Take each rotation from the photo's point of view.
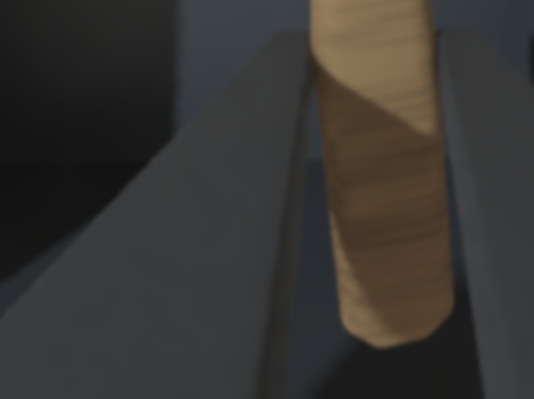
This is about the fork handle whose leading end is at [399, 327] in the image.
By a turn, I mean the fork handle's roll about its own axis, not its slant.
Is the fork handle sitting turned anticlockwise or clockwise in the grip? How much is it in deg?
Anticlockwise, 11°
